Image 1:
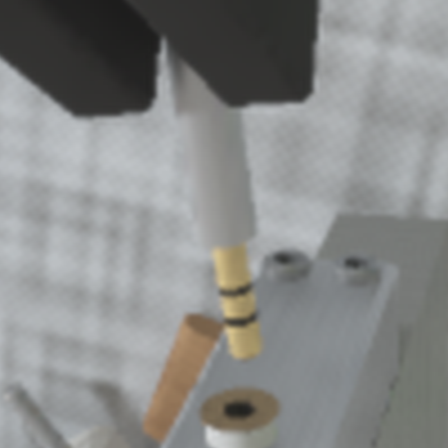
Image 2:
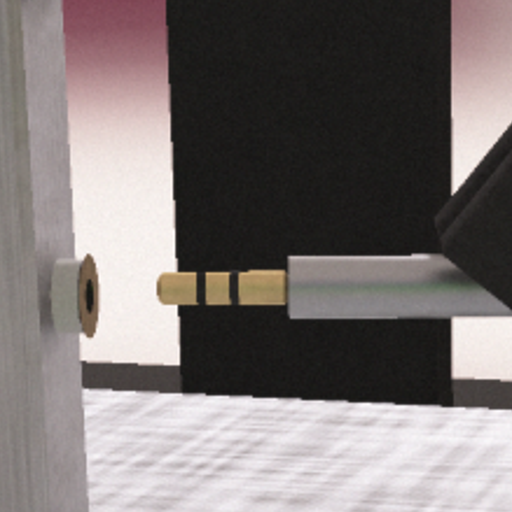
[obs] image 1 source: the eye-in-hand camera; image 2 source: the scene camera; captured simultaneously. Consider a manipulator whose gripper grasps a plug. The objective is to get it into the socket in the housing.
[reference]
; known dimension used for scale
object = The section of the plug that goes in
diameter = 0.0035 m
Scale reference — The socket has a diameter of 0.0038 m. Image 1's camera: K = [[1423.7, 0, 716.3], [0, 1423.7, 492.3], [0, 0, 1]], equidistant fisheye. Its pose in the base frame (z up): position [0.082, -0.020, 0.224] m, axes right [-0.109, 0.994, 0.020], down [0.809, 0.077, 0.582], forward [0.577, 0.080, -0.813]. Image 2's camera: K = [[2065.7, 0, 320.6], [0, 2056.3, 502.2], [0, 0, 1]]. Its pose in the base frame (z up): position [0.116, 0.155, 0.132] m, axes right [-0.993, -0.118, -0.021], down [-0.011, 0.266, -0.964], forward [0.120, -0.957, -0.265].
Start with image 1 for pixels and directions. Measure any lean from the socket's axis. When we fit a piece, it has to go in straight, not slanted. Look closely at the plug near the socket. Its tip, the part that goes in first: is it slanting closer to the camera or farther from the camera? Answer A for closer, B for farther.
A
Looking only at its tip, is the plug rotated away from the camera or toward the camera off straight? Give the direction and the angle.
Toward the camera, 2°
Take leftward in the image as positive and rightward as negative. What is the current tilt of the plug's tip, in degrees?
-5°
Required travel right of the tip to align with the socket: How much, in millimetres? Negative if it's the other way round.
-1.4
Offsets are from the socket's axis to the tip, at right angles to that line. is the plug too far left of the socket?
no
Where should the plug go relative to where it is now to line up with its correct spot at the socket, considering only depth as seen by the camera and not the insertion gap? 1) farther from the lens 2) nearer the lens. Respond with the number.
1
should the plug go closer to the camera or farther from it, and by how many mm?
farther from the camera, 1.6 mm
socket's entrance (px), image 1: (239, 409)
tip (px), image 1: (247, 354)
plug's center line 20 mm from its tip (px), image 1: (218, 181)
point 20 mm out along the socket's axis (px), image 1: (227, 247)
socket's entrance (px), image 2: (89, 296)
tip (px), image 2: (158, 288)
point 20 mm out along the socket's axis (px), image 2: (272, 296)
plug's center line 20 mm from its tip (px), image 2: (345, 287)
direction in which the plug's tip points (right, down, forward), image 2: [-1.00, 0.01, 0.02]
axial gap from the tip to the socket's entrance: 7.9 mm
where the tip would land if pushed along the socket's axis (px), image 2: (85, 289)
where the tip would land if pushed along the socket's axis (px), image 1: (252, 416)
